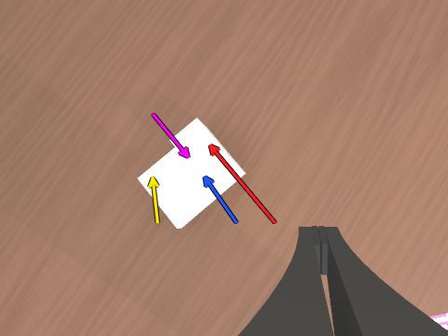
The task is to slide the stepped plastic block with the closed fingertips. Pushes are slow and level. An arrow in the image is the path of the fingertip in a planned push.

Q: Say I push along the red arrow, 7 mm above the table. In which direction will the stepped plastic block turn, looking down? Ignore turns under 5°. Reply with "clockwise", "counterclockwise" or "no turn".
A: counterclockwise
